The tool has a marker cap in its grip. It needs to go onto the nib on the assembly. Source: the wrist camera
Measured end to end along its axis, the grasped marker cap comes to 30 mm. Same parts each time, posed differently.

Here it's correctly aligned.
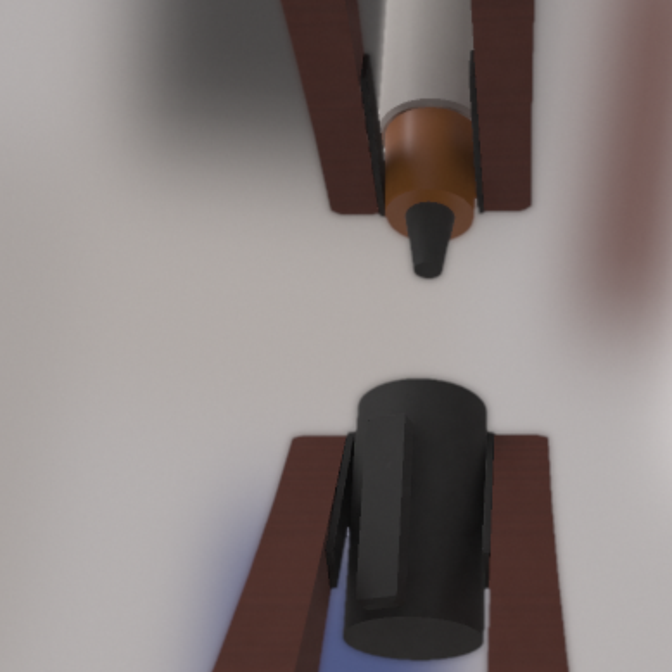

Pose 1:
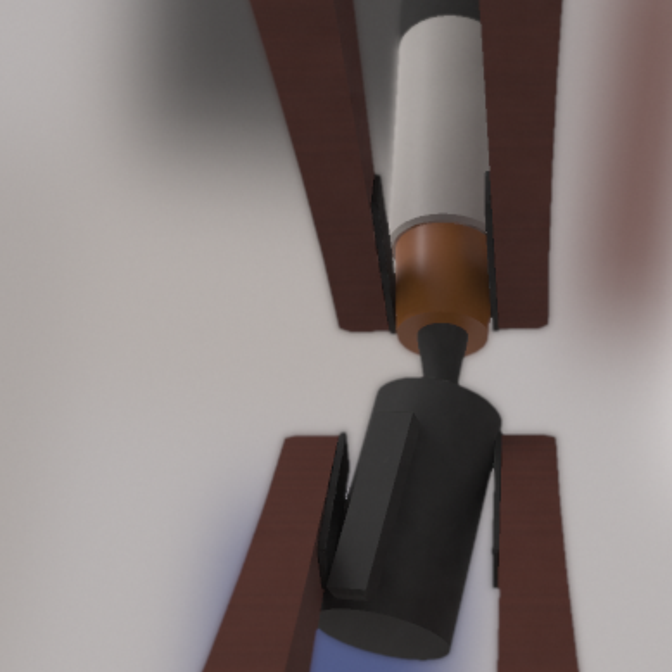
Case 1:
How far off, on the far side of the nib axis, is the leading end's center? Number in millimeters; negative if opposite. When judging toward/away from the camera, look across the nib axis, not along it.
-2
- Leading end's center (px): x=439, y=409
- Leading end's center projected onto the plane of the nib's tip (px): x=440, y=389

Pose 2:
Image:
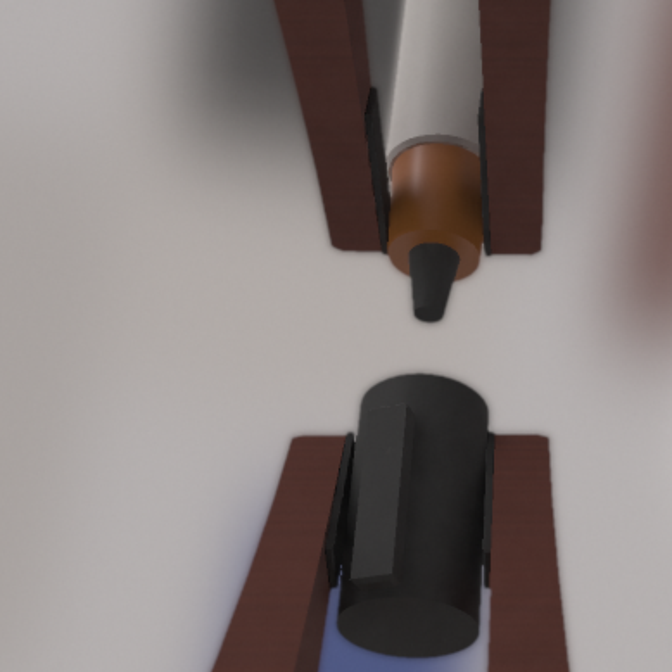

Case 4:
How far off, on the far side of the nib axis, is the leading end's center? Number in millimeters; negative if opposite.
4
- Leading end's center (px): x=424, y=409
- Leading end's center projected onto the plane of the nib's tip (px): x=432, y=331
